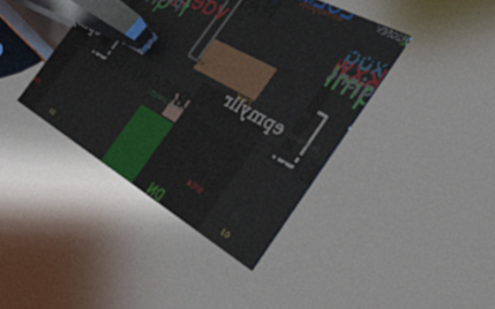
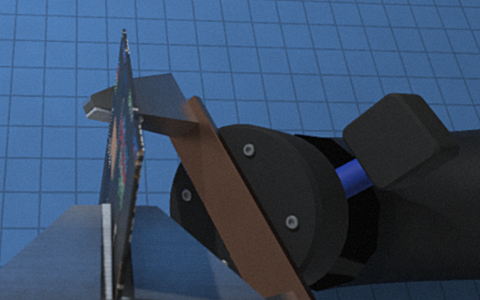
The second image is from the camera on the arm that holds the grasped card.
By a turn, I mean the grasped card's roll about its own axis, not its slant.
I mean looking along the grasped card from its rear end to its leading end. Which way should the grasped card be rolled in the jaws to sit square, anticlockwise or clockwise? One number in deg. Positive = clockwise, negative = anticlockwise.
-6.5

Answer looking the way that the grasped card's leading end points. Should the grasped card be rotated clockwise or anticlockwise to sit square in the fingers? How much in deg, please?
anticlockwise, 6.5°

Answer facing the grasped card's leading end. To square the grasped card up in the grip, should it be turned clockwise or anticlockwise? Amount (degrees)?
clockwise, 6.5°
